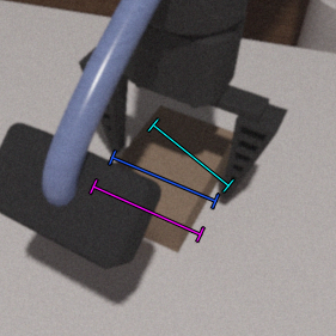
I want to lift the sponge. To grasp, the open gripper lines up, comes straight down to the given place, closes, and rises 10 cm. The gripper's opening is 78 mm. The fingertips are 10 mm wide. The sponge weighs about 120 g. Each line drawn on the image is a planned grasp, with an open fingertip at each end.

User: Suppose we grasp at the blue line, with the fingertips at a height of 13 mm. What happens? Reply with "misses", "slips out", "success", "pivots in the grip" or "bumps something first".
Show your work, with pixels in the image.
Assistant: Open fingertips: [112, 157] and [215, 201]
Way in: clear.
The fingers overlap it by 13 mm from their tips.
Width at the pads: 59 mm
Once gripped, the pads press on it head-on.
Weight: about 120 g
Center of mass: [168, 172], 8 mm horizontally from the middle of where it's gripped
The pads can hold that.
Answer: success
